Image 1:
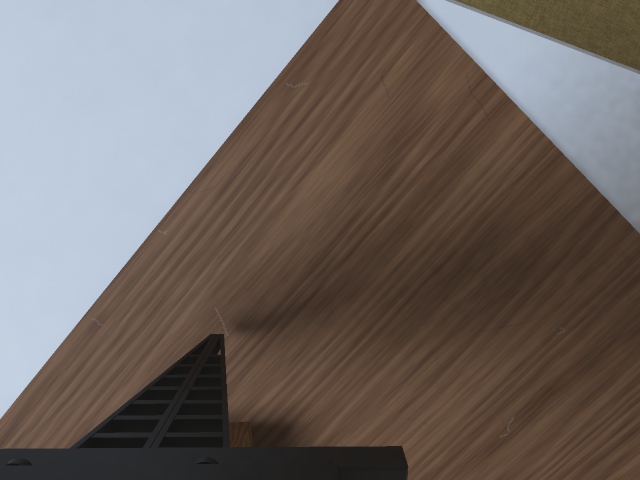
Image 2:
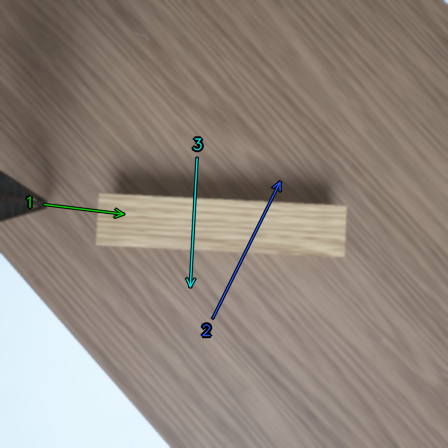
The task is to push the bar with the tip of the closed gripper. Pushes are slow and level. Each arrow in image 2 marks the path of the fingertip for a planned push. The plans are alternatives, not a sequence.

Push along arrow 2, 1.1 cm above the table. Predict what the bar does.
It slides, and turns counterclockwise by about 35° (seen from above).

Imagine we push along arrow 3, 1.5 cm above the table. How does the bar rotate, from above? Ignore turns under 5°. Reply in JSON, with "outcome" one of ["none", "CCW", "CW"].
{"outcome": "CCW"}
